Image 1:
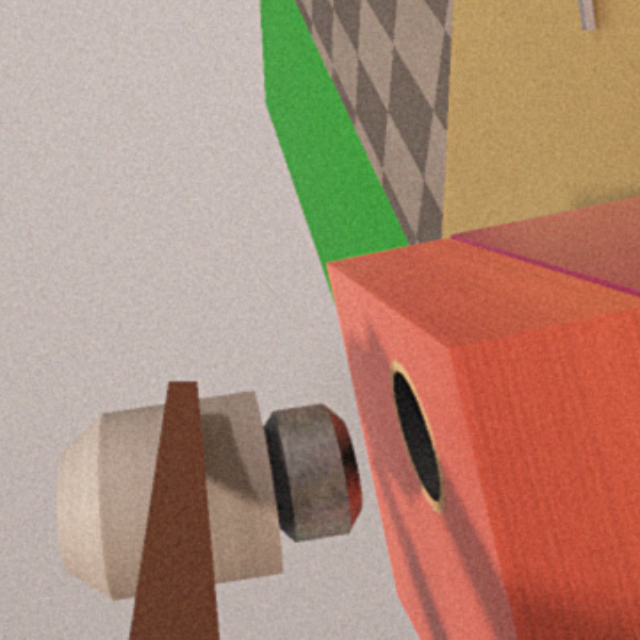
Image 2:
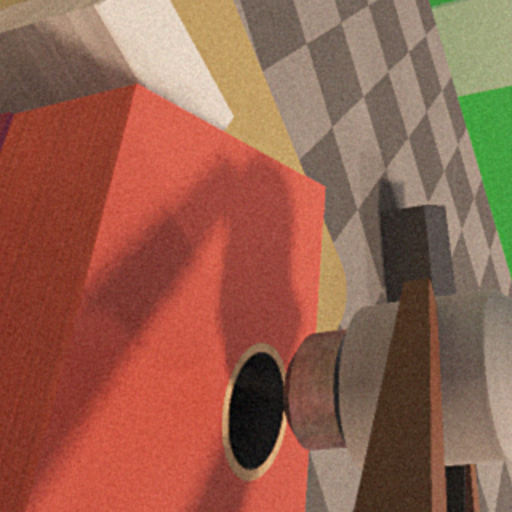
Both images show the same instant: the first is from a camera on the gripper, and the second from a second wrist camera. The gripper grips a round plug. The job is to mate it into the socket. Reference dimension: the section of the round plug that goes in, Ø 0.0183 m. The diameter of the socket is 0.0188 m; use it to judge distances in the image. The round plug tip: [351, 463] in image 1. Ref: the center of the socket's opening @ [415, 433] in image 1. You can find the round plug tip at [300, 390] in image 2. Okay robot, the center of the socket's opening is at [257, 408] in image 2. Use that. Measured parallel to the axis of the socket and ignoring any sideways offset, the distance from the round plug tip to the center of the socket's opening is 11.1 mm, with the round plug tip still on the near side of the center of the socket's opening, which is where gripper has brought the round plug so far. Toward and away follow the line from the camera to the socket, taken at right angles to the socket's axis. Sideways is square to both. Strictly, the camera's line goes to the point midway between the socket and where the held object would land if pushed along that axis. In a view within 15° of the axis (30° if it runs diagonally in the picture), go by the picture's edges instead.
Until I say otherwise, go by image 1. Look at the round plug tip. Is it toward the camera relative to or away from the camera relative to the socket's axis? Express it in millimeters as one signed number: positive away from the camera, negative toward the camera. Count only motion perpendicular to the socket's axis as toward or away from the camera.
3

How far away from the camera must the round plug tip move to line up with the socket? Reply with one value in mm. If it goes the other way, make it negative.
-3

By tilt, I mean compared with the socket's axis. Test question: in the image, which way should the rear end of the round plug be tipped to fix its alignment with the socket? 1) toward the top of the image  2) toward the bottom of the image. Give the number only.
2

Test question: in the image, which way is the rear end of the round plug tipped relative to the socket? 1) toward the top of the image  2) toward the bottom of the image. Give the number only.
1

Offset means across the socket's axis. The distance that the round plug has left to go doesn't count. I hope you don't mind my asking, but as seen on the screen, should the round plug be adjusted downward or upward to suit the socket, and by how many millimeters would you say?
Upward, 2 mm

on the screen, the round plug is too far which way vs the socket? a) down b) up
a
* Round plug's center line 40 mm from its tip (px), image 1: [108, 501]
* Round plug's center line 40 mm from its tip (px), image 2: [504, 369]
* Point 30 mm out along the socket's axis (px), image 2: [397, 396]
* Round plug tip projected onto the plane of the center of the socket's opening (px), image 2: [249, 395]
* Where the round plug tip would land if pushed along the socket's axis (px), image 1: [416, 448]

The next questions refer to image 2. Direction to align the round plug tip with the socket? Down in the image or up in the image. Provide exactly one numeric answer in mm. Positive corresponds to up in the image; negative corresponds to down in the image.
-2

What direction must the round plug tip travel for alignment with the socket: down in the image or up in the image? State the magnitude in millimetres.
Down, 2 mm

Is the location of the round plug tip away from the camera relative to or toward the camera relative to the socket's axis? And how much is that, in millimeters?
Toward, 3 mm
